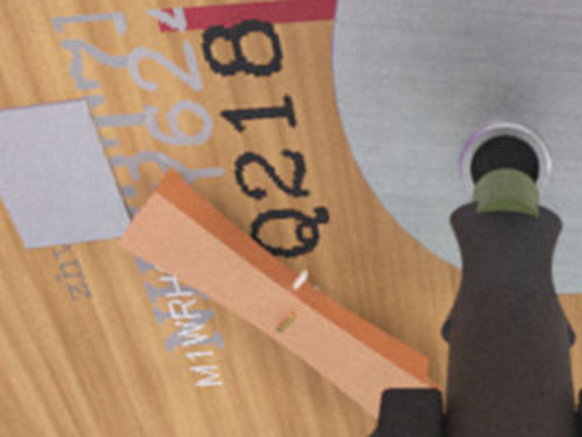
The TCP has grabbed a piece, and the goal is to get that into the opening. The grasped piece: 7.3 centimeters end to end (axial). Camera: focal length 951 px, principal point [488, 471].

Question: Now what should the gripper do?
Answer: It's lined up and straight, so guide it straight in.
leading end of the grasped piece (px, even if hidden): [505, 200]
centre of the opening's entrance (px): [504, 169]
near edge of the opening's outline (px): [504, 135]
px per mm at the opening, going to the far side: 6.2
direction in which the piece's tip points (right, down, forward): [0.00, -0.66, 0.75]
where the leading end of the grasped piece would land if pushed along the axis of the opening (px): [504, 169]
